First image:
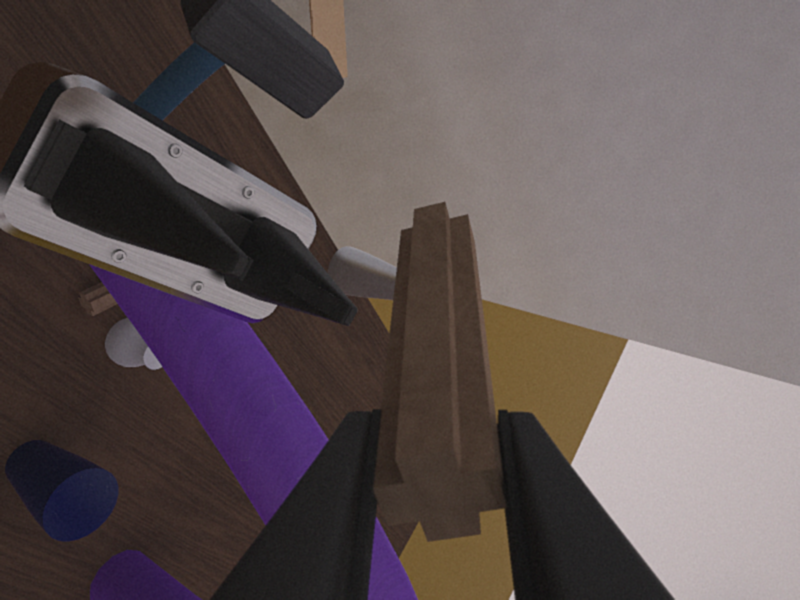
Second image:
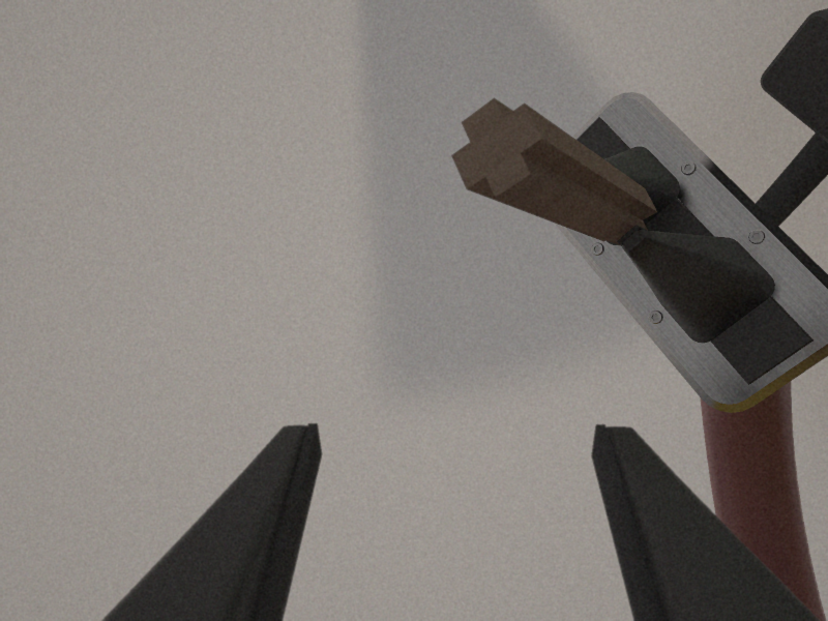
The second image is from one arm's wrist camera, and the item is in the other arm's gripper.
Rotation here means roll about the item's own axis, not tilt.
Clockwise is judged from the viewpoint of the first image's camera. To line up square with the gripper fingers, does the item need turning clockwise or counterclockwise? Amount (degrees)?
clockwise, 14°
